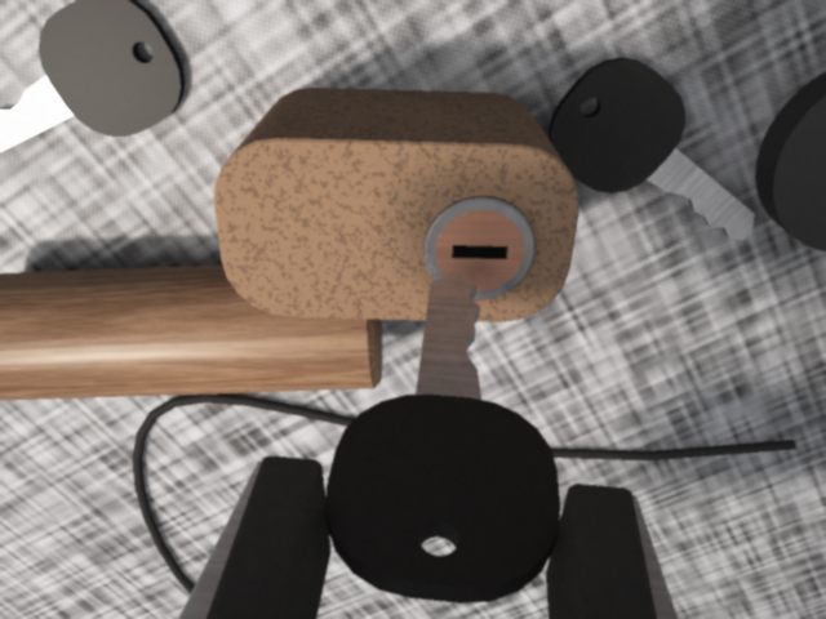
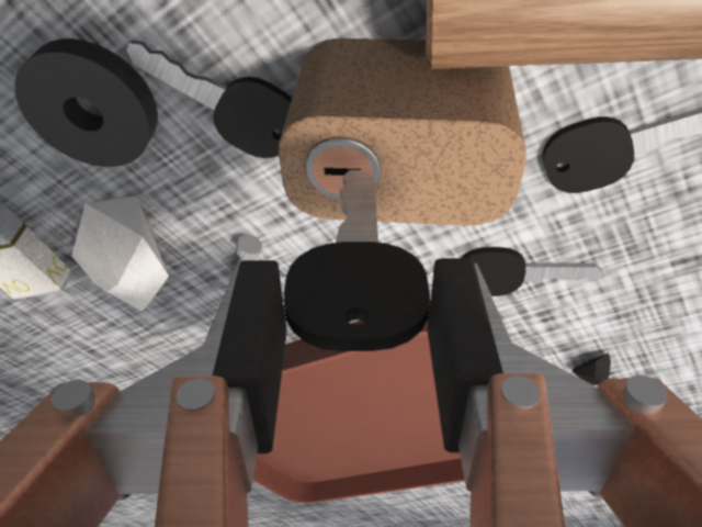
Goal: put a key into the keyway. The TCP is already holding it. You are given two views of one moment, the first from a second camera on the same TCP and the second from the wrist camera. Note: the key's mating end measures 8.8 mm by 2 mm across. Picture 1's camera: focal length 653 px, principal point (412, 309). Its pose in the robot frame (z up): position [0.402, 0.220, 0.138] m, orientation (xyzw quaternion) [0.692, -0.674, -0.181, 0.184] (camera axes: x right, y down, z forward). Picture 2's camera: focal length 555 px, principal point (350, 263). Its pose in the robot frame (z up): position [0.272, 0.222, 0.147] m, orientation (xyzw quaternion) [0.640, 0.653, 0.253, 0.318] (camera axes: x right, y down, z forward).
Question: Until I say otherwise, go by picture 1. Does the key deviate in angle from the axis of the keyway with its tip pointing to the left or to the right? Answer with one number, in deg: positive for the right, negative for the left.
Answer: 7
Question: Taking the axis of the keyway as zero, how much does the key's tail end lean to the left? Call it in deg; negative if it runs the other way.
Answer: 7
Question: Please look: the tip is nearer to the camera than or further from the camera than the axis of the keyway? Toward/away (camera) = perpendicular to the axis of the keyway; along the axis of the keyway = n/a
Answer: Further
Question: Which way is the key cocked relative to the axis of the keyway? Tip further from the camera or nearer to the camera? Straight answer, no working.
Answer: Nearer
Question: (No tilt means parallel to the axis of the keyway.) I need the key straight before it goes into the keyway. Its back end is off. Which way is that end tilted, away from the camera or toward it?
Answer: Away from the camera.
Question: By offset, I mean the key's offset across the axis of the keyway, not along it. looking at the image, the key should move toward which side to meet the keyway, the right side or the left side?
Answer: the right side
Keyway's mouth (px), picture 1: (479, 252)
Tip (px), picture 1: (458, 278)
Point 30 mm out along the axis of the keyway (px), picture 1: (500, 353)
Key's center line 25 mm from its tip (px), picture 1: (450, 387)
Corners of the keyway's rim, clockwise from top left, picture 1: (452, 244), (508, 246), (506, 259), (451, 258)
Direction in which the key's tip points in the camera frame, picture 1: [0.10, -0.61, 0.79]
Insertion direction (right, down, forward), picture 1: [0.00, -0.50, 0.87]
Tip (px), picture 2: (355, 174)
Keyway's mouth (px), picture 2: (342, 171)
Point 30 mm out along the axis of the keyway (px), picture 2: (327, 262)
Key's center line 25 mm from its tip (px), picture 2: (356, 238)
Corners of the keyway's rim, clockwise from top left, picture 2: (323, 167), (361, 168), (361, 176), (324, 174)
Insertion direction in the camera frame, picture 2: [0.09, -0.74, 0.67]
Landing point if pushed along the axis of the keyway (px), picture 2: (356, 162)
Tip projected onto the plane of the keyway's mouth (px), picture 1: (457, 267)
